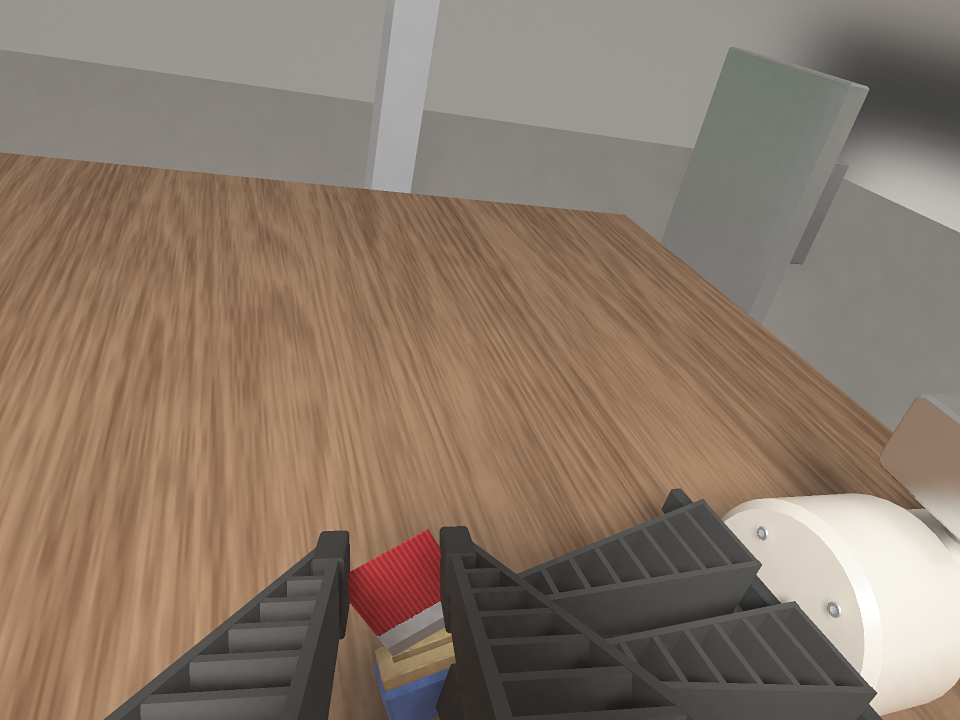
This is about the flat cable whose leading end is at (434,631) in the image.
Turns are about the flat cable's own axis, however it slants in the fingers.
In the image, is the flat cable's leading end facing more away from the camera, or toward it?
away
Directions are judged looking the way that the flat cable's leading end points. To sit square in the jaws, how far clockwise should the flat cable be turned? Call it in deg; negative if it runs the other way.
16
